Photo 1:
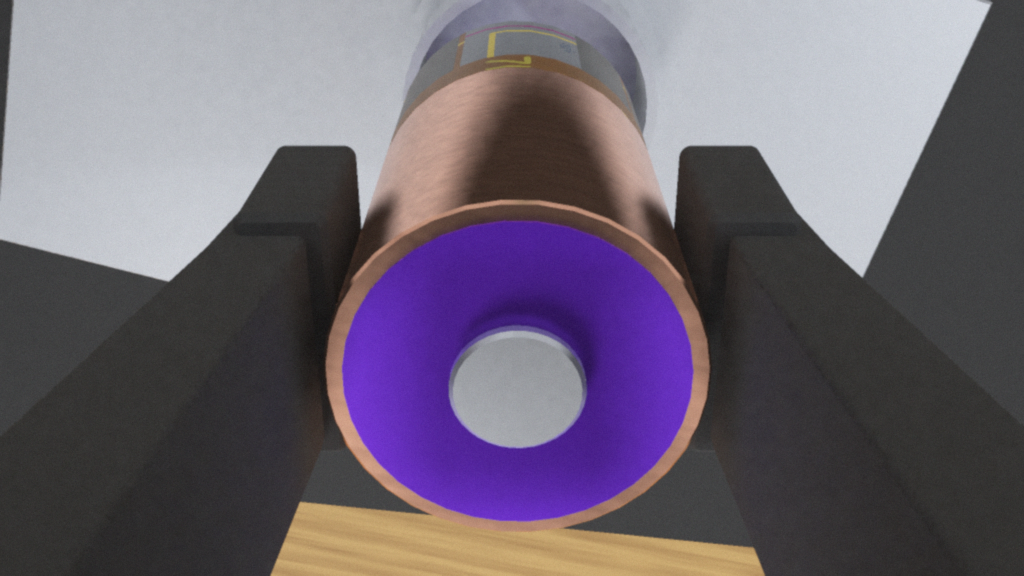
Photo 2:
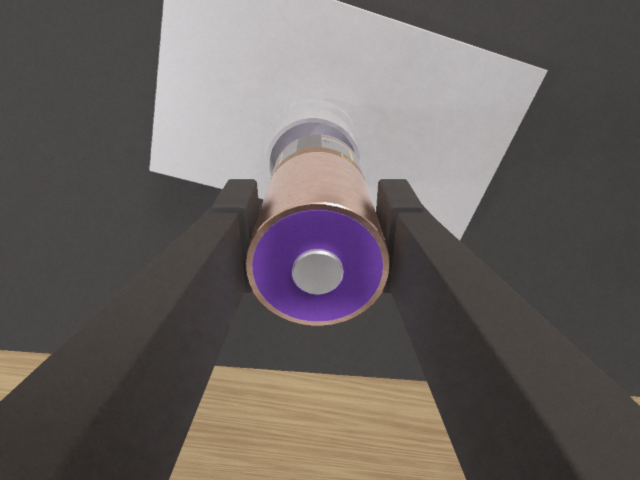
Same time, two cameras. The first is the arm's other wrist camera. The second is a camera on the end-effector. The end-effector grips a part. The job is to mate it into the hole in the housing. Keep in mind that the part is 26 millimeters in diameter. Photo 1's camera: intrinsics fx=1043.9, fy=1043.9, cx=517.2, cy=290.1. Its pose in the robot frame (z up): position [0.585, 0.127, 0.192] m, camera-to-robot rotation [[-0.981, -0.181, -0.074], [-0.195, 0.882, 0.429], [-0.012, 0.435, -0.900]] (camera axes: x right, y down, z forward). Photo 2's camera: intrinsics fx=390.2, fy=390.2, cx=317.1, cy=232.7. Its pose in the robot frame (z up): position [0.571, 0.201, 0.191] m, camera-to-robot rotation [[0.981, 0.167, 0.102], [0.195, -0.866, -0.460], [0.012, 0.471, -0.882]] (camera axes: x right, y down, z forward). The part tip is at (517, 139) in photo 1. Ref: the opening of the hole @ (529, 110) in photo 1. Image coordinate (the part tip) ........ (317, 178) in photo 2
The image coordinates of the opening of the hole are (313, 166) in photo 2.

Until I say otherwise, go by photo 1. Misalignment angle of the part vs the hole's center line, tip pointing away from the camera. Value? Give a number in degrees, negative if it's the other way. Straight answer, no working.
-1

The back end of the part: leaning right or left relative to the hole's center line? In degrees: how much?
Right, 1°
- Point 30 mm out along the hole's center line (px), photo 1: (529, 200)
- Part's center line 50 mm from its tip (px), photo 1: (517, 383)
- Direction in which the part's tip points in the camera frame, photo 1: [0.00, -0.45, 0.89]
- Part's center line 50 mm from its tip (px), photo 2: (317, 270)
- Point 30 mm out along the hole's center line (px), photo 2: (313, 204)
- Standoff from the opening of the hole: 11.2 mm
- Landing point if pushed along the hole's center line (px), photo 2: (317, 166)
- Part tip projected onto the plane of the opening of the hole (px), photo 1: (518, 111)

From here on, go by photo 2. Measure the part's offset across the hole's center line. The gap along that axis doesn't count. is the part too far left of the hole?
no

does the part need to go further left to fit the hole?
yes
